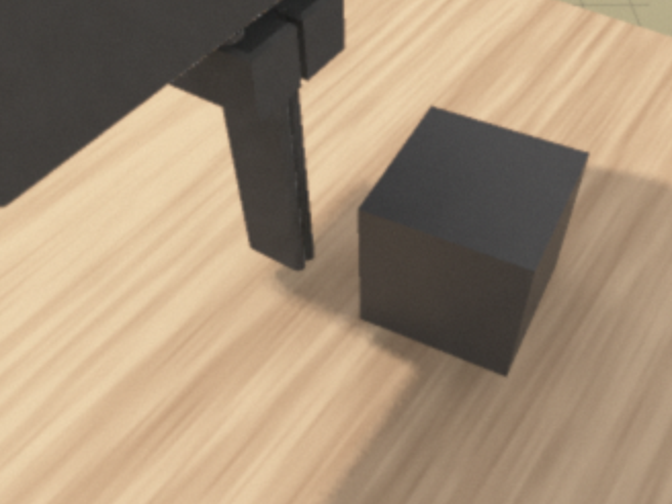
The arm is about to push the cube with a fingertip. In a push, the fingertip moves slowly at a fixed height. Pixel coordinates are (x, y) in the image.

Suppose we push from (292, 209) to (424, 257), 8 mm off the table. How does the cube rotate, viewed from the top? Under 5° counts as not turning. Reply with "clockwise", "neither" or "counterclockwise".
neither
